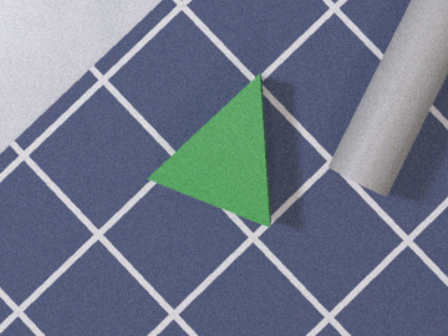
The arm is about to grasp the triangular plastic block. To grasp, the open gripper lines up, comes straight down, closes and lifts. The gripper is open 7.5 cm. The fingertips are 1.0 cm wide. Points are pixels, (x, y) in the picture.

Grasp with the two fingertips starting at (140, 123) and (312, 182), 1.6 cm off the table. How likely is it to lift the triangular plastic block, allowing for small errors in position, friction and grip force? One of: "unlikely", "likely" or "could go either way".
could go either way
